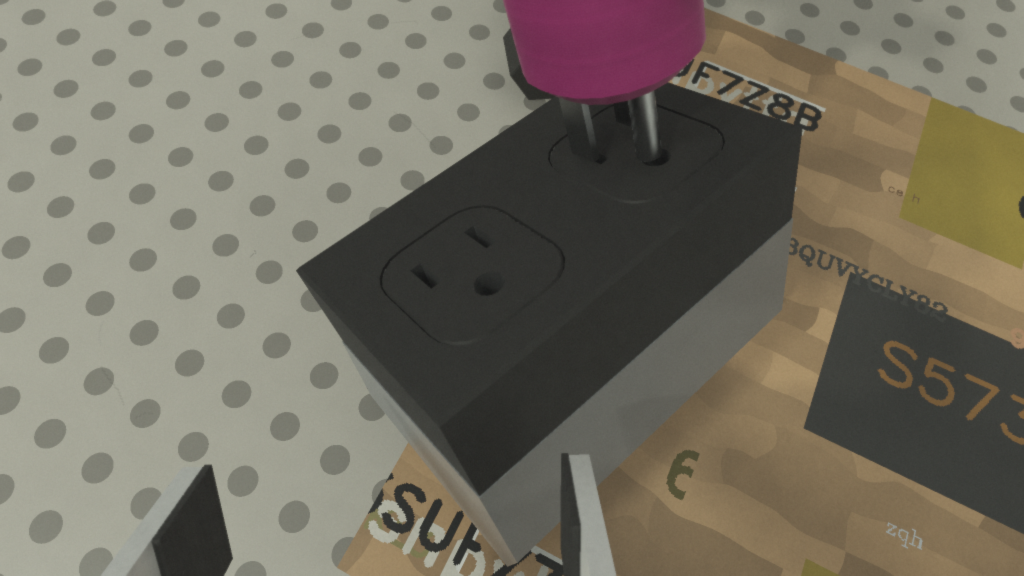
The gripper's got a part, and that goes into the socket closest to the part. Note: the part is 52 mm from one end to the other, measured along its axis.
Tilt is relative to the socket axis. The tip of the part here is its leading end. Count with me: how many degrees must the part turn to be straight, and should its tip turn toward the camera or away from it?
3 degrees, away from the camera.
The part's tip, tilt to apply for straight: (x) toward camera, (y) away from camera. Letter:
y
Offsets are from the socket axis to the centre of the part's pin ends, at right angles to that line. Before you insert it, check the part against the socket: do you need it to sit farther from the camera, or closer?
Farther
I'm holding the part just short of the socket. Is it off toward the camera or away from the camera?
It's off toward the camera.
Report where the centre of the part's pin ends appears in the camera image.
(626, 147)
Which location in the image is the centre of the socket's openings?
(633, 147)
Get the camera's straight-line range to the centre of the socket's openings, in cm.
13.2 cm
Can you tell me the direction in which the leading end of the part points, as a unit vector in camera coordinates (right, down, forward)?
[0.26, 0.70, 0.67]
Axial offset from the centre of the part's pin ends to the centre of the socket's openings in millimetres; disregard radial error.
1.6 mm
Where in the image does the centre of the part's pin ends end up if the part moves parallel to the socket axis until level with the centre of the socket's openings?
(627, 154)
